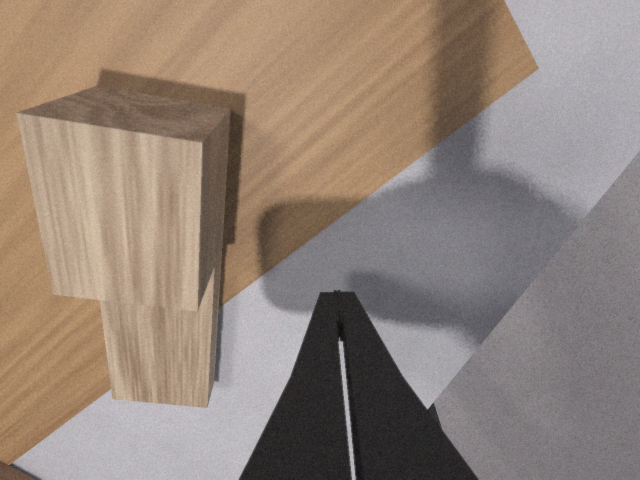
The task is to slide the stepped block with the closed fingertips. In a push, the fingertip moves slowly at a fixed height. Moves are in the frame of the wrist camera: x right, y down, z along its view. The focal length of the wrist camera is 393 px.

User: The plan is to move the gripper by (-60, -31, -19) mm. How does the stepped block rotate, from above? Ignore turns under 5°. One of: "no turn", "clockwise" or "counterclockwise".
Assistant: counterclockwise

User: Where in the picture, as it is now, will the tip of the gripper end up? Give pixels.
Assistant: (163, 218)

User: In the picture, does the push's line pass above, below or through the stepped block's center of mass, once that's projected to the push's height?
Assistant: Above it

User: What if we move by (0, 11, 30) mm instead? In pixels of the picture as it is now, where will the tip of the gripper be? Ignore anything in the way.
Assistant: (333, 312)

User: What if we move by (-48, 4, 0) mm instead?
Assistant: (214, 309)

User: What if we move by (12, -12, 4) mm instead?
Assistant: (366, 267)

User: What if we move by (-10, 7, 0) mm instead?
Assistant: (310, 318)

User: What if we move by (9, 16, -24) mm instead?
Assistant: (367, 358)
